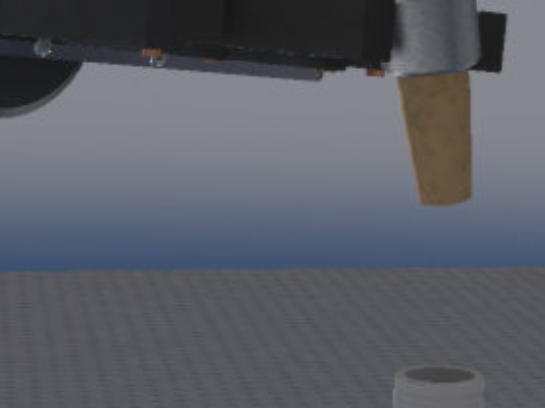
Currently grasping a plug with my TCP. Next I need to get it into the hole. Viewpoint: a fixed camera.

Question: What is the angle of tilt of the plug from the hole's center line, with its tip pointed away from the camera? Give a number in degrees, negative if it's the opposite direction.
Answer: 8

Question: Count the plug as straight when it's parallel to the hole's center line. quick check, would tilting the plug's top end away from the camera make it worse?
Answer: no

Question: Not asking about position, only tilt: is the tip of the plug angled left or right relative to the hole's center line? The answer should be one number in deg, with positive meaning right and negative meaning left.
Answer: 8

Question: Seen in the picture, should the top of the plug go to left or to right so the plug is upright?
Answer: right
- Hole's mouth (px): (439, 374)
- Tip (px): (445, 198)
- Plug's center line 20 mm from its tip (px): (436, 105)
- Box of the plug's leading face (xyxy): [419, 190, 471, 206]
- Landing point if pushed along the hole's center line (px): (439, 373)
